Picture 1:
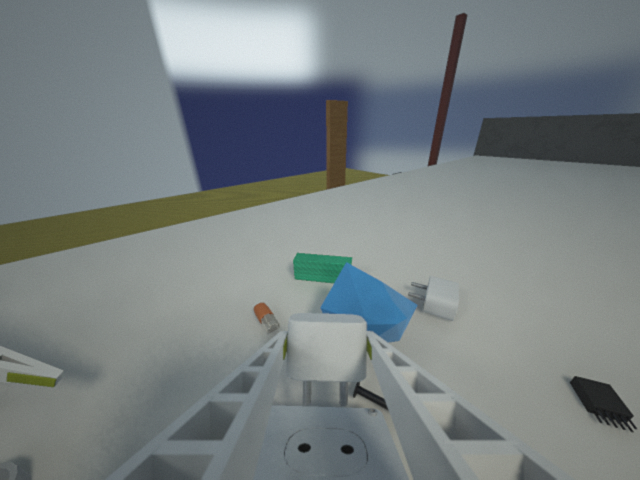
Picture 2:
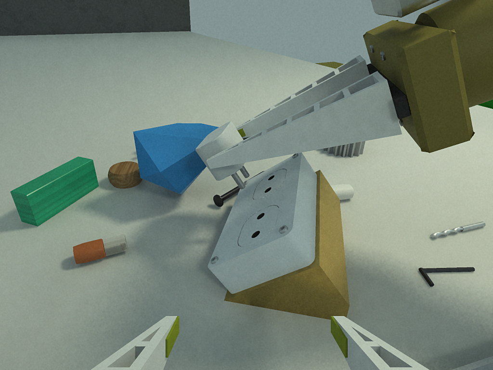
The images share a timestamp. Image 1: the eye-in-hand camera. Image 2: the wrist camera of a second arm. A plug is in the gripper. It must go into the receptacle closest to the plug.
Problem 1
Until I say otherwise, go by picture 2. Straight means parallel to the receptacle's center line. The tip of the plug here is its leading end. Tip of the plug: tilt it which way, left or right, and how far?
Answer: 3° to the right
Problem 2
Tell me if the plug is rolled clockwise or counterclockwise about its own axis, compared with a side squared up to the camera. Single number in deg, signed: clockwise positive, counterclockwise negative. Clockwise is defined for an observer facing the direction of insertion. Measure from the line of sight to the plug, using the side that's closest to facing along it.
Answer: +23
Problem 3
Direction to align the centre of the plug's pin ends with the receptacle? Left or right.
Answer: Right
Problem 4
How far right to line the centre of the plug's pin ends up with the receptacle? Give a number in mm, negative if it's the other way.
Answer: +14
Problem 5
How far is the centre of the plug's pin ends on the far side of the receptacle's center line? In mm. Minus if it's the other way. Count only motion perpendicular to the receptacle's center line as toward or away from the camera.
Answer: +6
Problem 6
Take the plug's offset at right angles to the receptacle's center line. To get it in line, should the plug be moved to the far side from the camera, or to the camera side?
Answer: To the camera side, 6 mm.
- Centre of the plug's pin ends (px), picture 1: (325, 404)
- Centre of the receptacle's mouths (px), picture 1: (325, 448)
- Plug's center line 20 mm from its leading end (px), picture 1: (326, 362)
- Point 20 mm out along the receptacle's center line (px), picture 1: (325, 398)
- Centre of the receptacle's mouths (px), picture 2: (269, 183)
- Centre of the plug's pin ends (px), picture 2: (245, 182)
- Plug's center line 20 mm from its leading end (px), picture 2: (231, 160)
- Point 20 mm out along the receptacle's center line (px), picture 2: (254, 162)
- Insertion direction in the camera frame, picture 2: [0.58, 0.76, 0.30]
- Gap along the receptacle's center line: 11 mm
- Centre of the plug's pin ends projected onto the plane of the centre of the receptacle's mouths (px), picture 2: (253, 192)
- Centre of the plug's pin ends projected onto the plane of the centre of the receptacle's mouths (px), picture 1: (325, 427)
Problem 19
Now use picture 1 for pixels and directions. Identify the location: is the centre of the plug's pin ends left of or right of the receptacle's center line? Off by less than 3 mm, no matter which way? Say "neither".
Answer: neither
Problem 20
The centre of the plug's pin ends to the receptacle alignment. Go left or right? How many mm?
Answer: 0 mm
